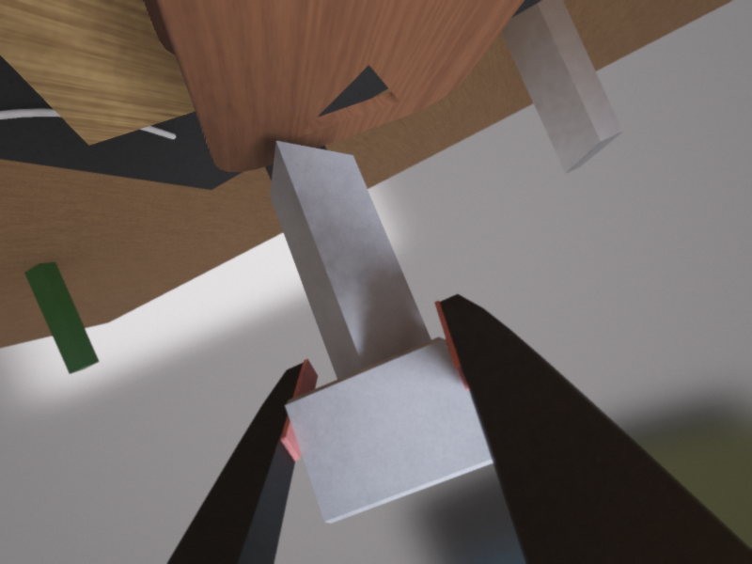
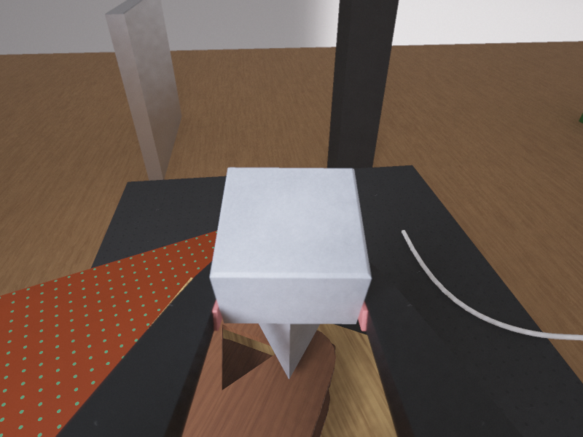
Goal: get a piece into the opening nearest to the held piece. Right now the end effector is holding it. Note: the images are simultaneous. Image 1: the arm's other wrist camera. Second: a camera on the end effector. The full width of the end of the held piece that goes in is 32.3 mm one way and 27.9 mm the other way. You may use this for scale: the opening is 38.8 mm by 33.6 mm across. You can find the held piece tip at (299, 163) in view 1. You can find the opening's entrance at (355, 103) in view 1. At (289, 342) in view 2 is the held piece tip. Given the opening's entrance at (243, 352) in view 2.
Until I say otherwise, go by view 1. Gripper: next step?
Swing the piece's back end 12° to the far side, pivoting on its tip. Turn it 22° clockwise, as seen from its back end. Shift the piece 24.0 mm right and 2.8 mm to the near side. Then guide it straight in.
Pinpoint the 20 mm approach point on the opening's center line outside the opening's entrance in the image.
(381, 161)
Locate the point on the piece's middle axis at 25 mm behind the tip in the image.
(326, 231)
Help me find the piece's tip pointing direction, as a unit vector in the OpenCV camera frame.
[-0.37, -0.90, 0.23]
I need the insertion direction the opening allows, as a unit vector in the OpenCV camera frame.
[-0.41, -0.91, 0.01]
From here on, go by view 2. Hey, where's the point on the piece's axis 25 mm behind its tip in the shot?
(289, 321)
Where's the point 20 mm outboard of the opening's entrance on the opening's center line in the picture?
(240, 329)
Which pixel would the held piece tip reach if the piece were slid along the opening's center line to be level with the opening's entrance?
(289, 352)
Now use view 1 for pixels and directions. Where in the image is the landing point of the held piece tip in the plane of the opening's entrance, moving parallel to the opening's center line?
(288, 138)
